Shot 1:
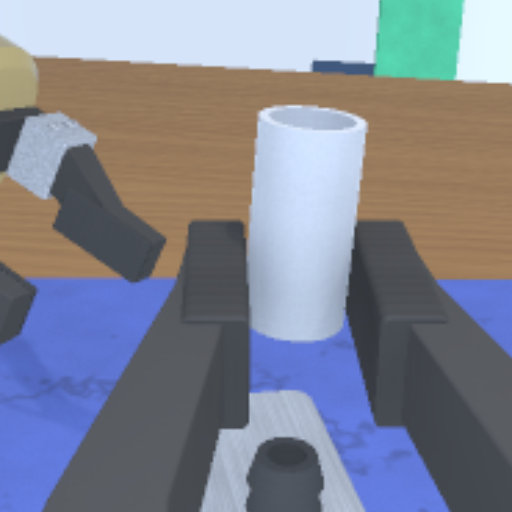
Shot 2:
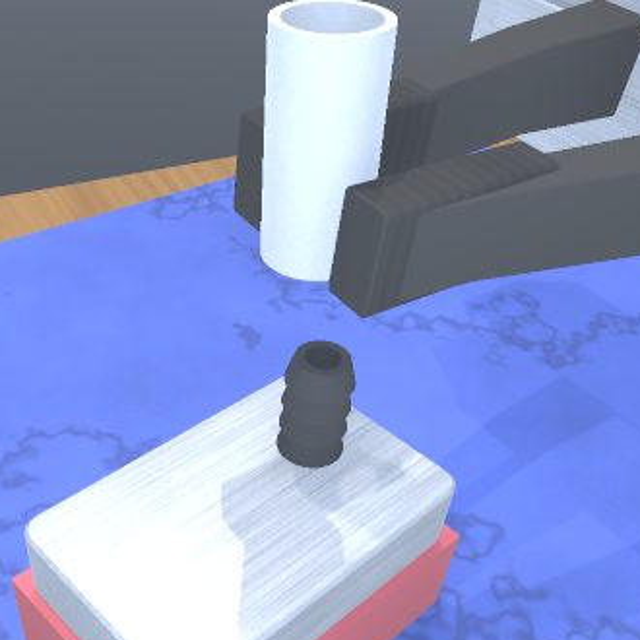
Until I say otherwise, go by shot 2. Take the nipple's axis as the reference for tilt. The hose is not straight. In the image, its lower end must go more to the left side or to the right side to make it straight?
left
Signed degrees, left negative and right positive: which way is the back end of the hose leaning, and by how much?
-3°
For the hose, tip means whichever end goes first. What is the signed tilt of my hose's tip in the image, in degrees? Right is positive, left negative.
3°
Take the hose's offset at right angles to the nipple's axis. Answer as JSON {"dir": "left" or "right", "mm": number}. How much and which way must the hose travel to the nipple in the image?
{"dir": "right", "mm": 4.4}
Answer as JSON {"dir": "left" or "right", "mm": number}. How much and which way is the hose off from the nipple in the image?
{"dir": "left", "mm": 4.4}
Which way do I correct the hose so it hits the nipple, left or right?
right
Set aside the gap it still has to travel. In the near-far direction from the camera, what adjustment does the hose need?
Move it farther from the camera.
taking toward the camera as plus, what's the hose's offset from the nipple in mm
+3.8 mm
